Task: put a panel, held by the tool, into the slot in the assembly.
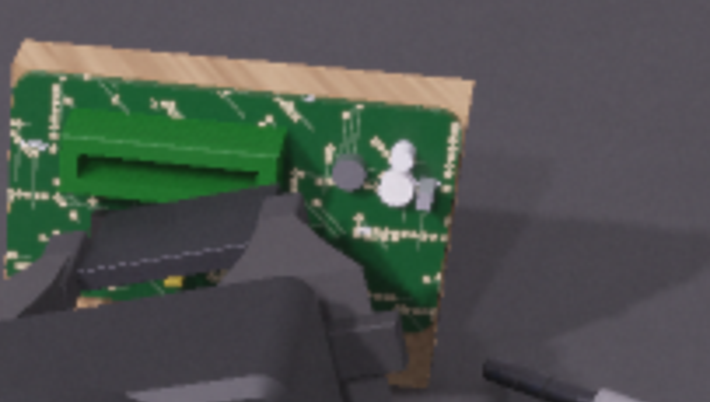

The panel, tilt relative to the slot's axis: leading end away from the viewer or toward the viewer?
away

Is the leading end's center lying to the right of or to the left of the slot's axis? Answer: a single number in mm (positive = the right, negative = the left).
9.0

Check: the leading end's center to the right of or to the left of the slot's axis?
right

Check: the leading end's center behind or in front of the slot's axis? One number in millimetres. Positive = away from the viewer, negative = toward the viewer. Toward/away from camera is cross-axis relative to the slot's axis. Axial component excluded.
1.5

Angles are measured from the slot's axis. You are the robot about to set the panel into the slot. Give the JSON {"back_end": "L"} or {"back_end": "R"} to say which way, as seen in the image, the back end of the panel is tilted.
{"back_end": "L"}

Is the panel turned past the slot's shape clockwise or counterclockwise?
counterclockwise
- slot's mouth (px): [166, 175]
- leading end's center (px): [195, 207]
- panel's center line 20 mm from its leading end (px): [179, 241]
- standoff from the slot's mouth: 7.8 mm
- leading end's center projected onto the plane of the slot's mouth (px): [200, 192]
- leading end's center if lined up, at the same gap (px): [160, 190]
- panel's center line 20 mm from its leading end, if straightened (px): [181, 248]
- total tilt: 5 degrees
